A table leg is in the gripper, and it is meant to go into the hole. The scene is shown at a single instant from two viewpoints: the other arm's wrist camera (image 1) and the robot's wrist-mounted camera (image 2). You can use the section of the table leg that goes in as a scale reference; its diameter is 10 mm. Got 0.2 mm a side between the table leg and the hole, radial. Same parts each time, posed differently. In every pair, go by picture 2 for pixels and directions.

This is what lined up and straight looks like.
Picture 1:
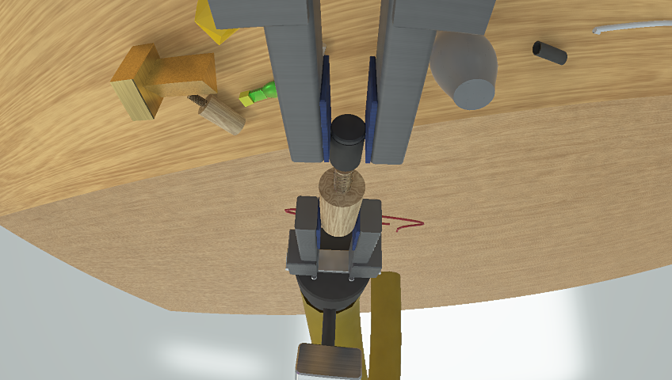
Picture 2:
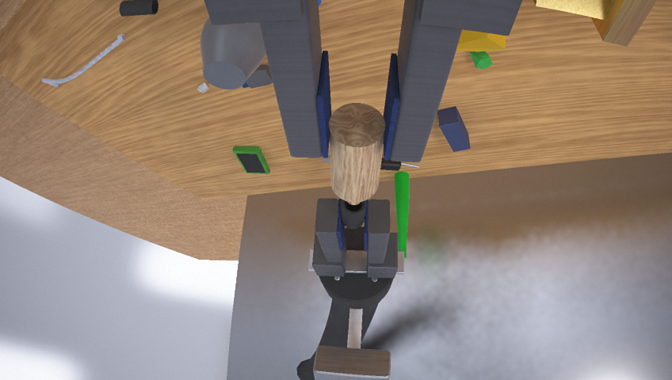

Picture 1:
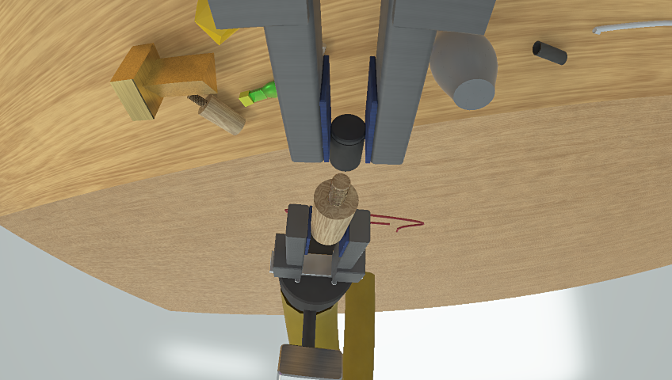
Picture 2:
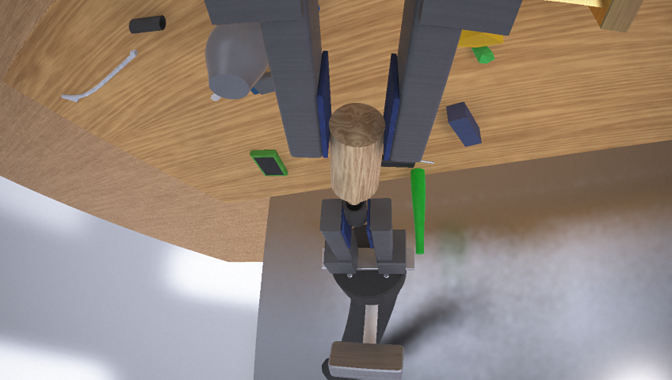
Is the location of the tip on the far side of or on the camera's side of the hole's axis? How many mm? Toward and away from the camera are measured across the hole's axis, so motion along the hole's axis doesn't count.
4 mm to the camera's side
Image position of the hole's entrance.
[354, 202]
